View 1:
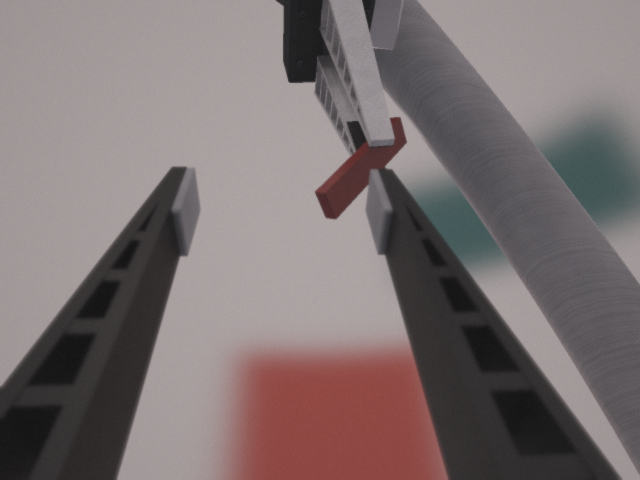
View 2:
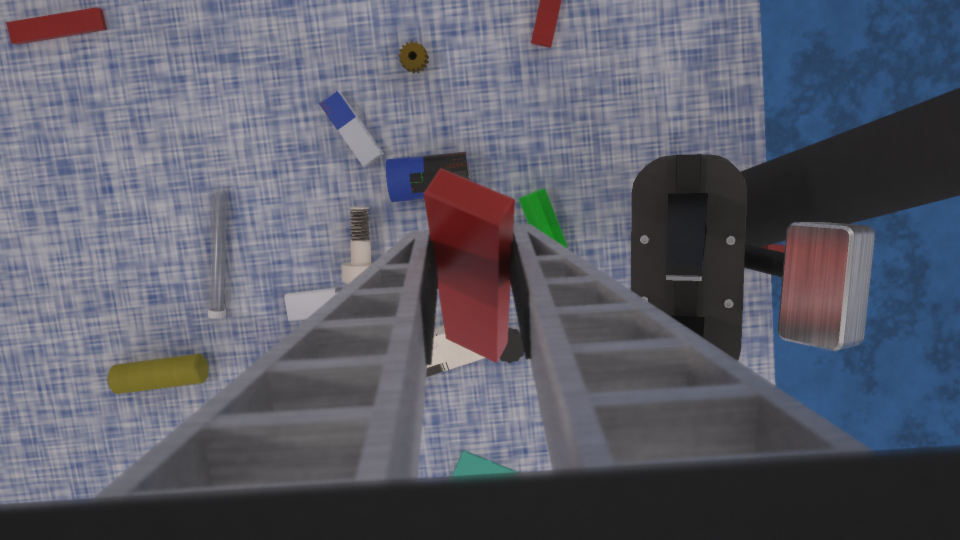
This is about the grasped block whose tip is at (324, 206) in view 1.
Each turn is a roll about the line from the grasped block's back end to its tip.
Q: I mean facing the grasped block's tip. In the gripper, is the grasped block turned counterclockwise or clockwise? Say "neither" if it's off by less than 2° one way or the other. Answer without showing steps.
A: Counterclockwise
